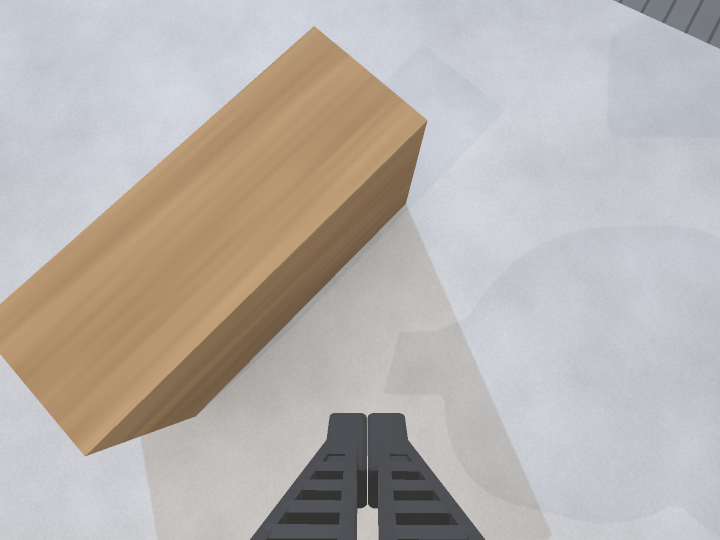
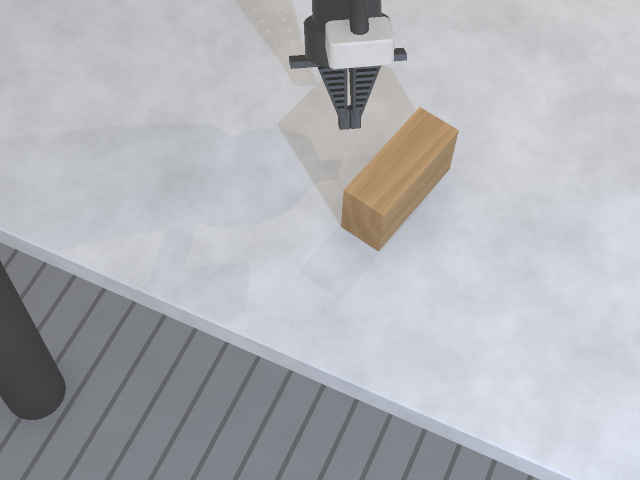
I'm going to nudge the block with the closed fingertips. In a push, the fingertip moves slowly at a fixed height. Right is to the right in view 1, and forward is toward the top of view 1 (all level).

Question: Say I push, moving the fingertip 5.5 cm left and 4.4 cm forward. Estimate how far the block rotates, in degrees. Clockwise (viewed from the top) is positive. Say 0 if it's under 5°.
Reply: 35

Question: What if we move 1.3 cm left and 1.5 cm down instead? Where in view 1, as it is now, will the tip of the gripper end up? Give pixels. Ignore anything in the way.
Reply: [322, 420]

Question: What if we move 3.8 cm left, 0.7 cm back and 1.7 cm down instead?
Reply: [234, 445]
